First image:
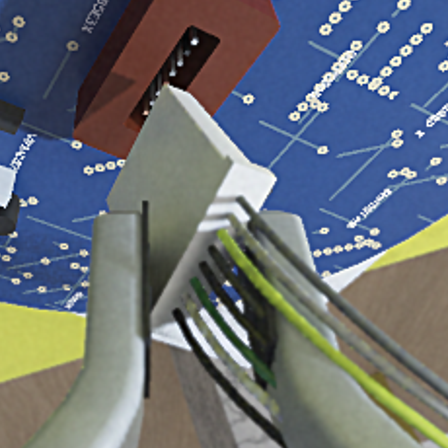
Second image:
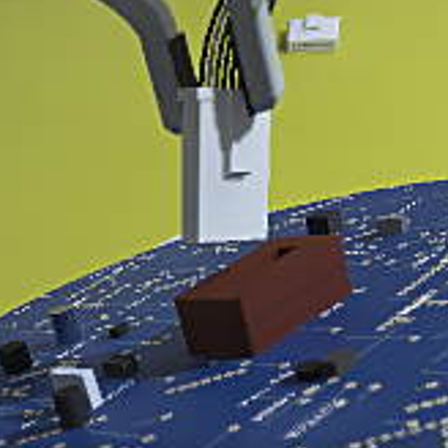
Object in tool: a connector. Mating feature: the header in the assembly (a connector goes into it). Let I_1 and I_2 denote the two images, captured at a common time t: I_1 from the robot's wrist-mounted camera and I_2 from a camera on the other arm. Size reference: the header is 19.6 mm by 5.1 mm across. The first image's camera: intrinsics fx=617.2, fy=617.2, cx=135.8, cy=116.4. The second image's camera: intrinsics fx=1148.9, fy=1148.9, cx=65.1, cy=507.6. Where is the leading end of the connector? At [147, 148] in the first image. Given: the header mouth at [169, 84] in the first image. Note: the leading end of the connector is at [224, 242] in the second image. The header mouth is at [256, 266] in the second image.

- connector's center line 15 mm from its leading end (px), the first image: [176, 201]
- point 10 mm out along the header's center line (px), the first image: [172, 128]
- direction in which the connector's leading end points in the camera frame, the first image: [-0.21, -0.37, 0.91]
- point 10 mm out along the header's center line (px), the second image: [244, 215]
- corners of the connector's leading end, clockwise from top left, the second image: [180, 243], [249, 239], [267, 240], [198, 244]
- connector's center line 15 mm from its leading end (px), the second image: [226, 157]
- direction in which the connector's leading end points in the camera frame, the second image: [0.02, 0.96, 0.26]
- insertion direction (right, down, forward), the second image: [0.31, 0.86, 0.40]
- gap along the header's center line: 7.3 mm
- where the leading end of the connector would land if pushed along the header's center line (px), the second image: [234, 279]
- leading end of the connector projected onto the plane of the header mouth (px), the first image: [146, 116]
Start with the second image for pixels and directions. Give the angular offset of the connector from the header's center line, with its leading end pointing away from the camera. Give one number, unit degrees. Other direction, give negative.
-11
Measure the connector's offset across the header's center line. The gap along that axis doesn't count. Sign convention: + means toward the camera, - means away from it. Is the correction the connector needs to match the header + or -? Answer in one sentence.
The correction is -.
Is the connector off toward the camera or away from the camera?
toward the camera
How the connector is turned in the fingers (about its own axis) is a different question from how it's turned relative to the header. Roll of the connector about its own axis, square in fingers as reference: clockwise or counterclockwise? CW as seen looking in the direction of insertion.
clockwise
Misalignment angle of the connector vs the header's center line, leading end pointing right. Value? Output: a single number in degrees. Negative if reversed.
-16
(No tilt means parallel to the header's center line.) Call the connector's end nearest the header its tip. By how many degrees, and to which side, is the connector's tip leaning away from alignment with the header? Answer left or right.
16 degrees, left
